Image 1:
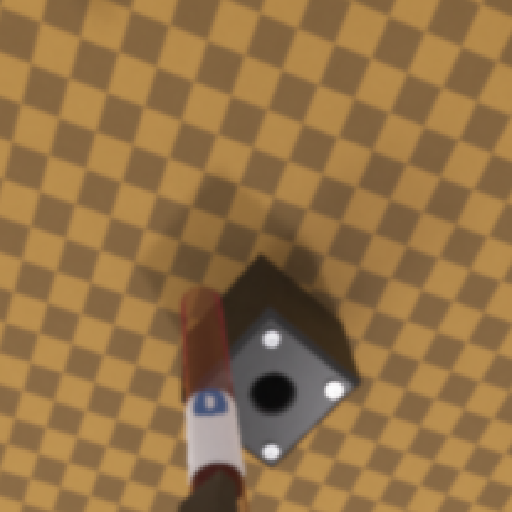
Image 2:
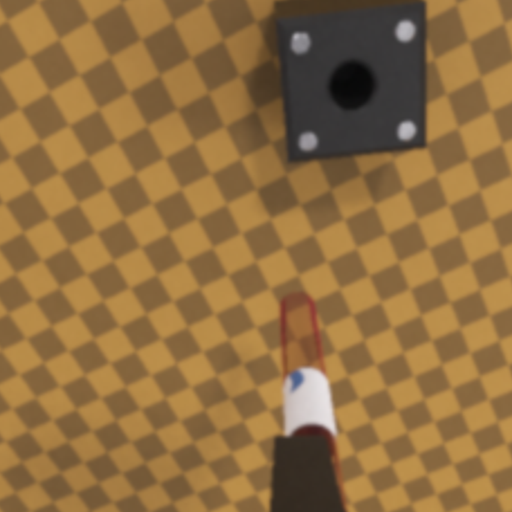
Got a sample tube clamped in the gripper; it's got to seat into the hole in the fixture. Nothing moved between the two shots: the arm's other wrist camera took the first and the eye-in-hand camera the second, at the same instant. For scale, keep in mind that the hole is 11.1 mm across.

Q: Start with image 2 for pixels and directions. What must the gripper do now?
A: Swing the sample tube's rear end 3° to the far side, pivoting on its tip. Shift the sample tube 23.2 mm right and 38.1 mm to the near side. Then push it straight in.
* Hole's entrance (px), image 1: [273, 394]
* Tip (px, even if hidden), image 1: [200, 303]
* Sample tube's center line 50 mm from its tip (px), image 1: [212, 425]
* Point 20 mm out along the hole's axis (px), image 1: [278, 430]
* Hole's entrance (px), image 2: [351, 87]
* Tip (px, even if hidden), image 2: [297, 307]
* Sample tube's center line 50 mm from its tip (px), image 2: [307, 400]
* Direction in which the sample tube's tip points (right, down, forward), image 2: [0.00, -0.51, 0.86]
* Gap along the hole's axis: 36.0 mm
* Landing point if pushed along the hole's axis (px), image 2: [293, 254]
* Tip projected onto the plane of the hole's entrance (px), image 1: [200, 247]
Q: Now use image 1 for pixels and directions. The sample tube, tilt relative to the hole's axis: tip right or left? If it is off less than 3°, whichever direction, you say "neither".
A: neither
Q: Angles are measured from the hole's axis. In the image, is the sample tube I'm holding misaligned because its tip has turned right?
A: No
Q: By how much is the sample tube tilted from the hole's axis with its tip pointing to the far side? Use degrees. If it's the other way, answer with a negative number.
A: -3
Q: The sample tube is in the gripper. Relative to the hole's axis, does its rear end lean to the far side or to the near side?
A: Far side
